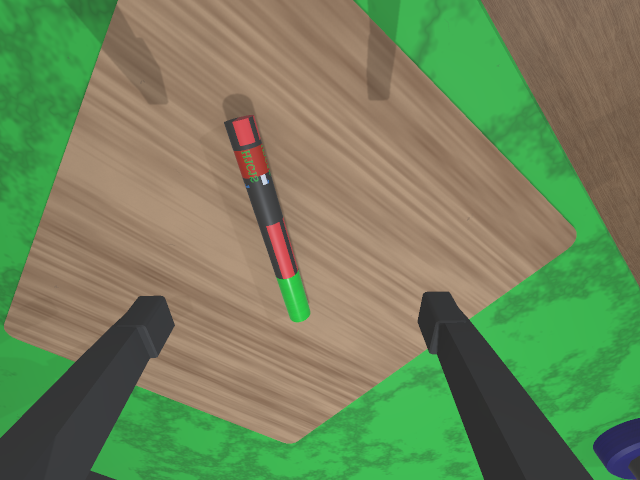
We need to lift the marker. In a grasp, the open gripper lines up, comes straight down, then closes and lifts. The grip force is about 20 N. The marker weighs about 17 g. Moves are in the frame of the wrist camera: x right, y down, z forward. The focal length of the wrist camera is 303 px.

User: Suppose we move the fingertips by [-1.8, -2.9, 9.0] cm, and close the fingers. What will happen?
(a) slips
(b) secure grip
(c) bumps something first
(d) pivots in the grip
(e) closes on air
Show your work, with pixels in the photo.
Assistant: Open fingertips: [211, 234] and [345, 232]
Their height above the table: 0.3 cm
Way in: clear.
The fingers overlap it by 1.3 cm from their tips.
Width at the pads: 1.7 cm
Once gripped, the pads press on it head-on.
Weight: about 17 g
Center of mass: [275, 234], 0.2 cm horizontally from the middle of where it's gripped
The pads can hold that.
Answer: b

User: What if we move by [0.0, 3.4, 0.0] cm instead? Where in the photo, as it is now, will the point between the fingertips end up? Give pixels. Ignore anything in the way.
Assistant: [294, 404]

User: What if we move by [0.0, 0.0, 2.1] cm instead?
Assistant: [299, 297]
